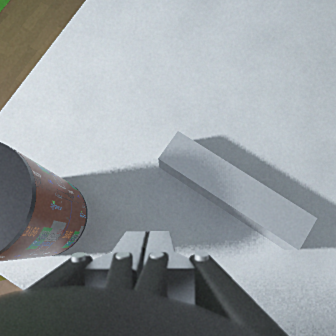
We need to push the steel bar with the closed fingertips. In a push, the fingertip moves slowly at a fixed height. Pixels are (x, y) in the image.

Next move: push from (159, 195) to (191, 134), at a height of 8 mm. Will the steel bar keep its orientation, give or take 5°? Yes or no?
No

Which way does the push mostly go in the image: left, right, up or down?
up
